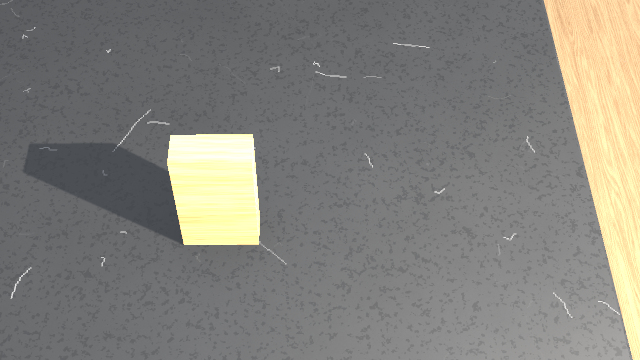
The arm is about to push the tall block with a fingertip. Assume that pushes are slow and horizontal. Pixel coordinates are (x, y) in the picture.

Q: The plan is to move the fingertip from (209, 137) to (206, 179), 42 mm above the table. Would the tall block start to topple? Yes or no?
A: Yes
